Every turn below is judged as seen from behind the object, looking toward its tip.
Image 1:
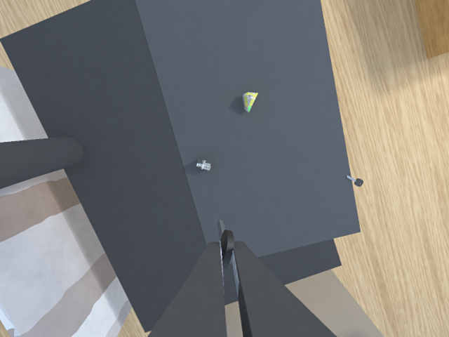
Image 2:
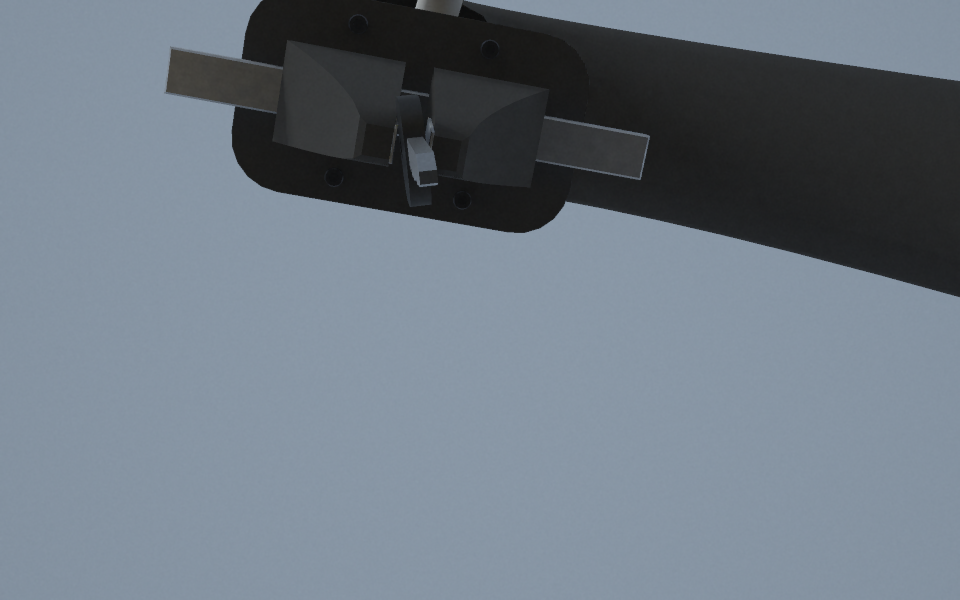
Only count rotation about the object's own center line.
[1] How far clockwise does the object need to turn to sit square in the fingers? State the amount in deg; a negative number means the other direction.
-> -16
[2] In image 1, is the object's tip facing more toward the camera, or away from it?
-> Away
